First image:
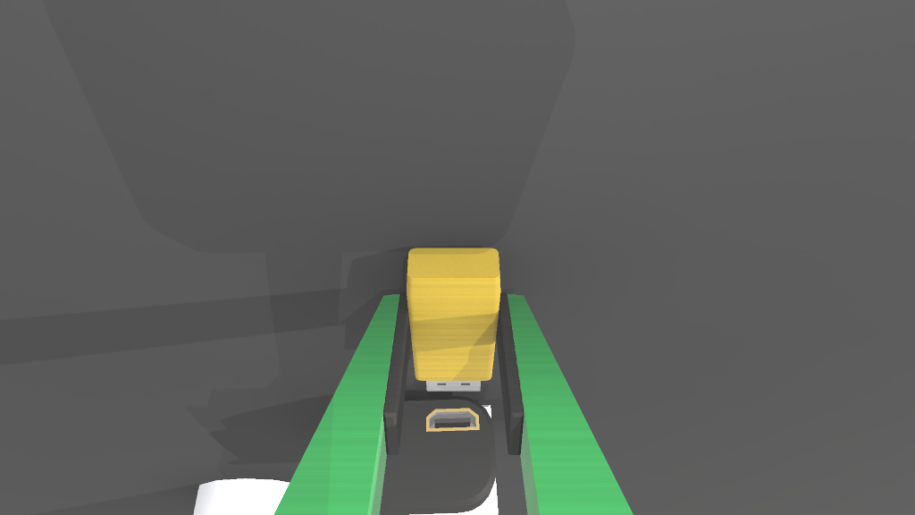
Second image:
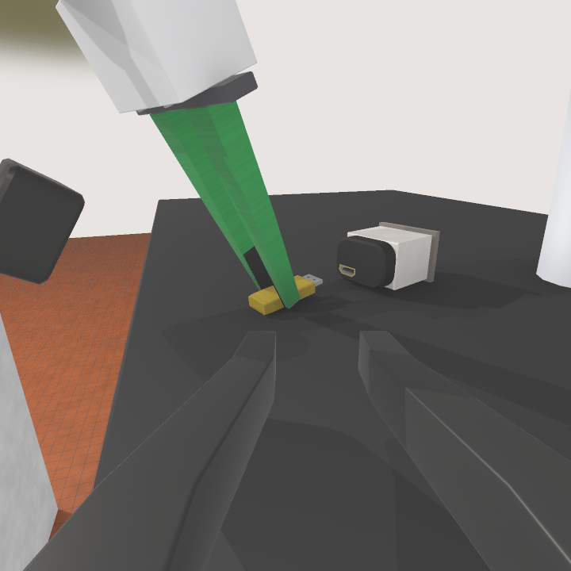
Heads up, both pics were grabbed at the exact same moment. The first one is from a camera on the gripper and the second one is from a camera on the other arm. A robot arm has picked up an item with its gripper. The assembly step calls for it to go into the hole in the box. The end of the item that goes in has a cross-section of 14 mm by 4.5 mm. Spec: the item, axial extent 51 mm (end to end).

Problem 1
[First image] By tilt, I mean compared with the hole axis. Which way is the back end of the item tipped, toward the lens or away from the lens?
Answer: Away from the lens

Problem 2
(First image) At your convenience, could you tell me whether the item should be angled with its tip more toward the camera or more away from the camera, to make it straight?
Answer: Away

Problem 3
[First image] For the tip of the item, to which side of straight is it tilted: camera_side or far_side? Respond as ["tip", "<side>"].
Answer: ["tip", "camera_side"]

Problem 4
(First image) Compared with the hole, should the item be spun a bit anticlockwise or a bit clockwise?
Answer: anticlockwise

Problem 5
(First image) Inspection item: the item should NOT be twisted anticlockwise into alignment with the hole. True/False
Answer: False
